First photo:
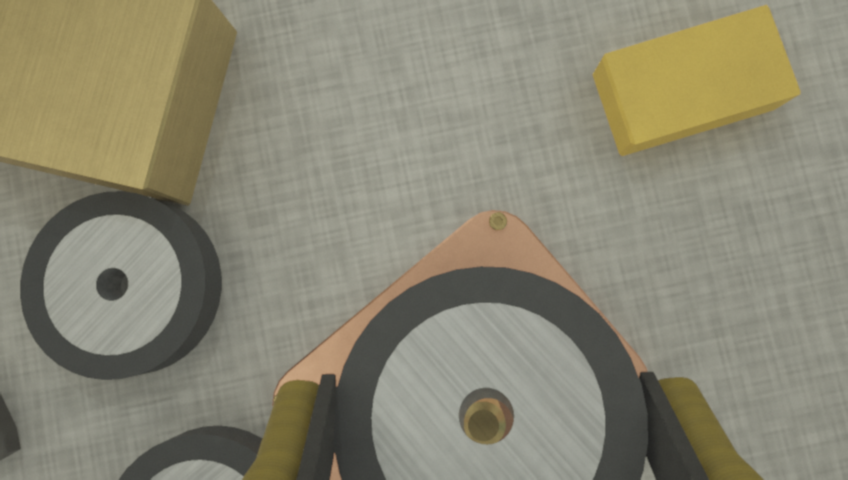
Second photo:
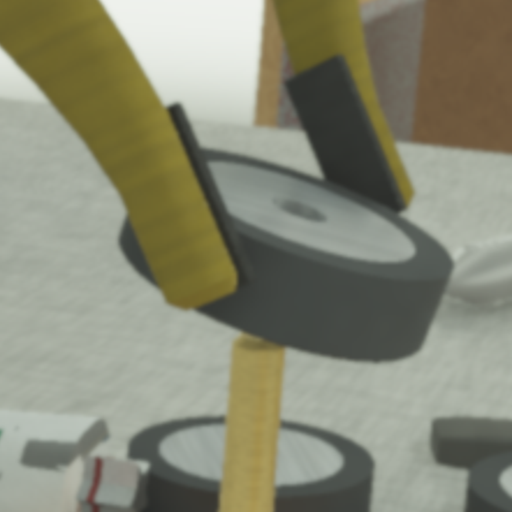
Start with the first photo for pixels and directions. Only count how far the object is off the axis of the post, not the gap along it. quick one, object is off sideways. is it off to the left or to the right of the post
to the right
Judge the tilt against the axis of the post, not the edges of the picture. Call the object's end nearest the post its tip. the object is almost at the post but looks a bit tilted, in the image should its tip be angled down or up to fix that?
its tip should be angled up.
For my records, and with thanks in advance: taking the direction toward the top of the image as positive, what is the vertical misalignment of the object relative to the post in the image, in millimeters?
+2 mm
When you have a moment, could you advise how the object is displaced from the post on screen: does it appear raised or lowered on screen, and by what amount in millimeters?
Raised, 2 mm
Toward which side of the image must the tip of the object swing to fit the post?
Left
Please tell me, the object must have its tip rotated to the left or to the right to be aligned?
To the left.
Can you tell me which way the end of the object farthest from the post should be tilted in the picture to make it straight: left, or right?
Right
